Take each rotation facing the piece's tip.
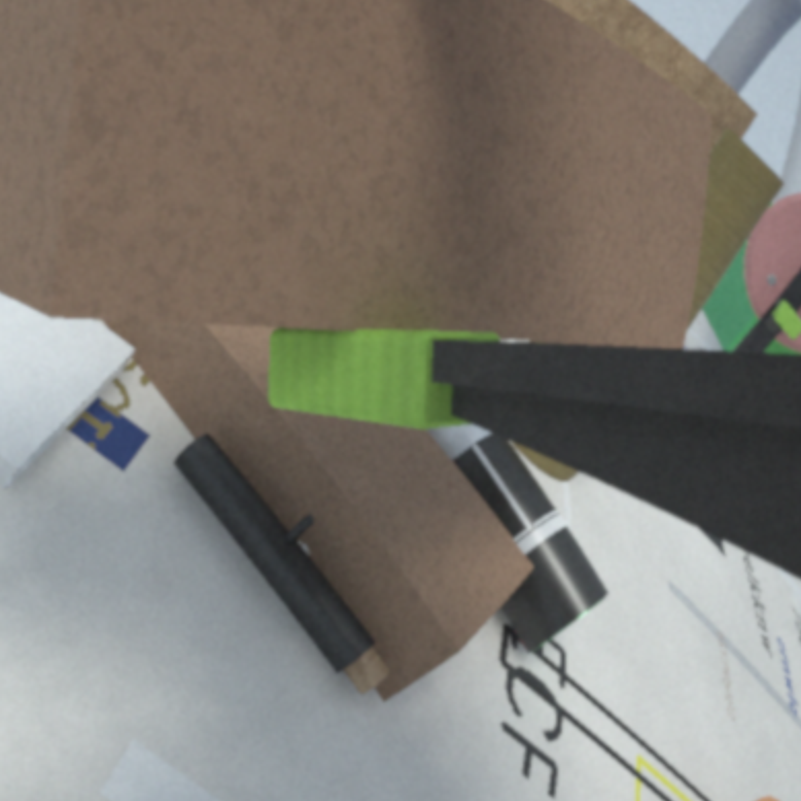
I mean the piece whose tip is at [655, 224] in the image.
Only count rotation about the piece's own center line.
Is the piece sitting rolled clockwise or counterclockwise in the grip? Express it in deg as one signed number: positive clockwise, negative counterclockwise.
-12
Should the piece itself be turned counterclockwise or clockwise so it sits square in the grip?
clockwise
